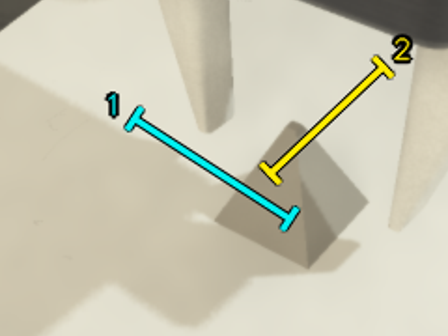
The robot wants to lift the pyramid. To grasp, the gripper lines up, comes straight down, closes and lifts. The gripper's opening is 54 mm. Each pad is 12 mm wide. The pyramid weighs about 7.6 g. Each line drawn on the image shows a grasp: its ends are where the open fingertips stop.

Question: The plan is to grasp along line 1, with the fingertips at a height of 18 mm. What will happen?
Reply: The fingers miss it, and close on air.
